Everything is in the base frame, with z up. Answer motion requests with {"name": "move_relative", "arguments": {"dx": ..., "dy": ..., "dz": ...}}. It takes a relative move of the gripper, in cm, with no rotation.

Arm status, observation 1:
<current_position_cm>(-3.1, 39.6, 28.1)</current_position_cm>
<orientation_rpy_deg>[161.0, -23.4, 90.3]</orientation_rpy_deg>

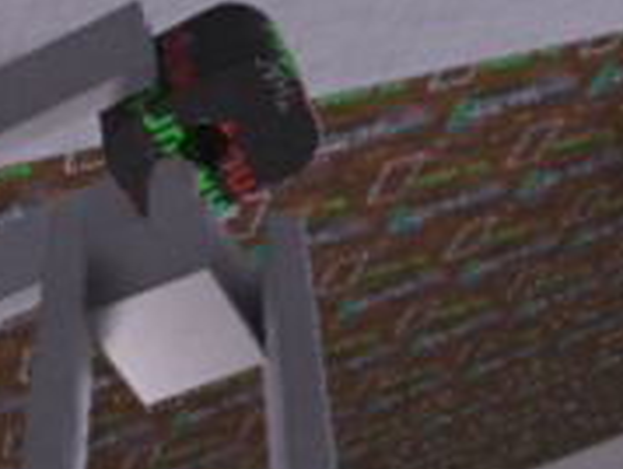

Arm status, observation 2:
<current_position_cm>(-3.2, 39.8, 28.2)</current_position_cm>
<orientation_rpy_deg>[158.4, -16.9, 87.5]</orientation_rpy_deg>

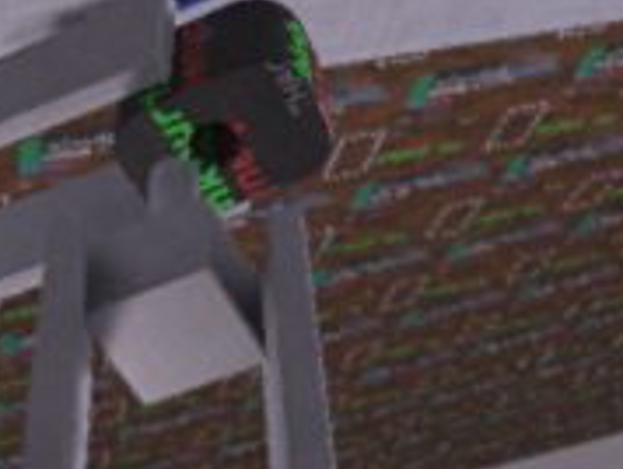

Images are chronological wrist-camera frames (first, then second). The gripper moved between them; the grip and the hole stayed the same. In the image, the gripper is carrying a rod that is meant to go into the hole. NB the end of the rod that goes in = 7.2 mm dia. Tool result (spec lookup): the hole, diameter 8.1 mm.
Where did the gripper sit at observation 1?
(-3.1, 39.6, 28.1)
